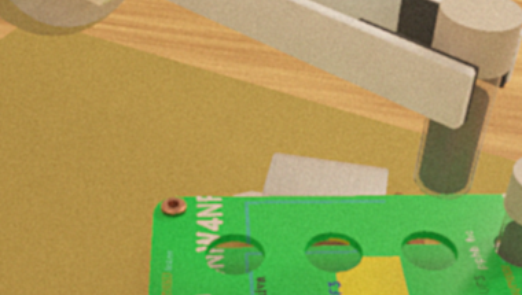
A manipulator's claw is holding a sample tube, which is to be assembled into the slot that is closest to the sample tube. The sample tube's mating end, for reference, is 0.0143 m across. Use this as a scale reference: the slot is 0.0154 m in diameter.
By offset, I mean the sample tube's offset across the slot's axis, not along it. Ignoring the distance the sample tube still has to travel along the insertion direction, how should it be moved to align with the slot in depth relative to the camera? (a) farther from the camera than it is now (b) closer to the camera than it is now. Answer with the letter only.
a
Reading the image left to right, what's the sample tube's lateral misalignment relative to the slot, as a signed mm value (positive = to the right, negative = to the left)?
-0.9 mm
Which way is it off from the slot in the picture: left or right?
Left
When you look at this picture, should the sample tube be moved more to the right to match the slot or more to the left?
right
